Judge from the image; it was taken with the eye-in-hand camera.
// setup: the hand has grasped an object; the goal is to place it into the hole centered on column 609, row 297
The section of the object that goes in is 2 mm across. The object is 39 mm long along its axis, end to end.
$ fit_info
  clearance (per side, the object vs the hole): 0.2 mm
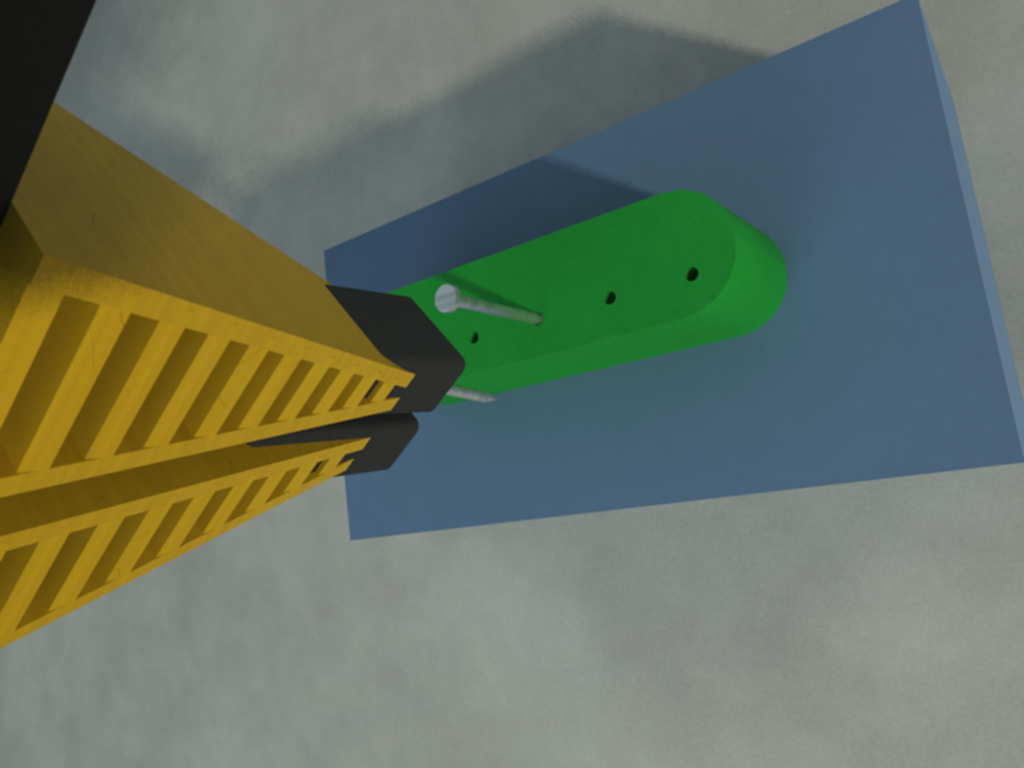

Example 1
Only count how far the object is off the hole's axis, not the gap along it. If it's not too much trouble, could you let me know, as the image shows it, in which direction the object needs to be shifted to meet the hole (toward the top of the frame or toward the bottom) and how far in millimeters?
Toward the top of the frame, 20 mm

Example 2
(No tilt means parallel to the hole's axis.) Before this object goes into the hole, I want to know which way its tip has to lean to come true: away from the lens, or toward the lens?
Away from the lens

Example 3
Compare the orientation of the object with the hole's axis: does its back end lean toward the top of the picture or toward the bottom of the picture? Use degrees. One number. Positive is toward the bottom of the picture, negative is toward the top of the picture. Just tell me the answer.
-5

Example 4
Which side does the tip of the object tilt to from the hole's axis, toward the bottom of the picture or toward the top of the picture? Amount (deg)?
Down, 5°

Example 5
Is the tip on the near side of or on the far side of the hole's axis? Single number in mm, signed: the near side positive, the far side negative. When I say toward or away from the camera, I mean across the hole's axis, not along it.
-15

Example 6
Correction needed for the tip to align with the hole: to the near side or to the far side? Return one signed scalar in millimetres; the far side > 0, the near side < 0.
-15
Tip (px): (496, 399)
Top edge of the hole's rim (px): (610, 291)
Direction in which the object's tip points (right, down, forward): [0.66, 0.15, 0.74]
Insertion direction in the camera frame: [0.58, 0.06, 0.81]
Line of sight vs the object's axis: 44°
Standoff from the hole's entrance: 7 mm
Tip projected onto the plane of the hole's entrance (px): (520, 400)
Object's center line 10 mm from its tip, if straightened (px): (460, 396)
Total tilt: 8°
